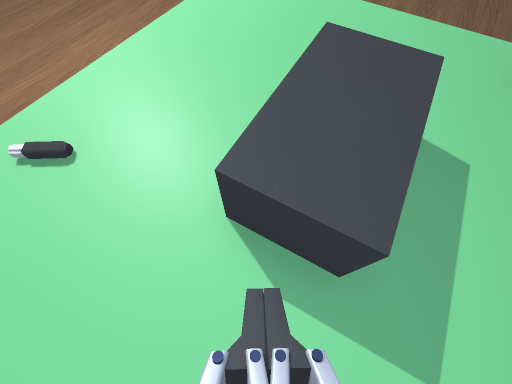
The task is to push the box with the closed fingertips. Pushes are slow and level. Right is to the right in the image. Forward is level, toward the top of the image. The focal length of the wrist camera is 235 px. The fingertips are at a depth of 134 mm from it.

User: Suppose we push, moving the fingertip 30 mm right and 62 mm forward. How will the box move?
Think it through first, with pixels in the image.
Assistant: The push goes from (262, 302) to (304, 204).
In the image, it goes mostly up.
The center of mass is at (332, 138). Projected to the push's height, it's at (338, 125).
The push's line passes through the center of mass.
Pushing up, through the center of mass, slides it with almost no turn.
Answer: It slides along with almost no turn.

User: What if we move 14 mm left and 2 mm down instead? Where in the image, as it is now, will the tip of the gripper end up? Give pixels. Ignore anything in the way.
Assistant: (238, 302)

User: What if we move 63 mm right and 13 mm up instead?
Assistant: (383, 301)

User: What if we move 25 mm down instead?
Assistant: (261, 304)

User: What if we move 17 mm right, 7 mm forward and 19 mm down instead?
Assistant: (286, 292)
